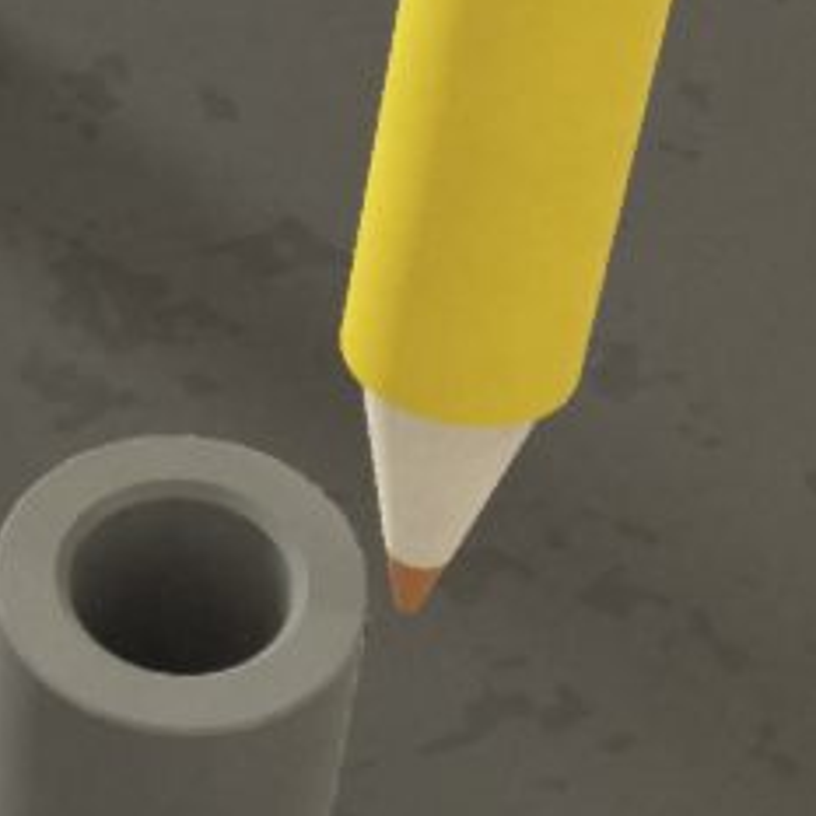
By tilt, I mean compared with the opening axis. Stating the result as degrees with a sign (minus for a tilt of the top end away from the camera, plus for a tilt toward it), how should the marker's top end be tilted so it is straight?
+11°
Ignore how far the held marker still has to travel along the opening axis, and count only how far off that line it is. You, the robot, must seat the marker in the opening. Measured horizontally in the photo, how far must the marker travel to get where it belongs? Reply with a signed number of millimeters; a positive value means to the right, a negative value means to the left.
-16.7 mm
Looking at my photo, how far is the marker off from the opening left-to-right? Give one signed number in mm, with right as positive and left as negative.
+16.7 mm
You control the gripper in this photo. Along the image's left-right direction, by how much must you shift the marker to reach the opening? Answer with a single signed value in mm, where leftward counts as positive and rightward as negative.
+16.7 mm
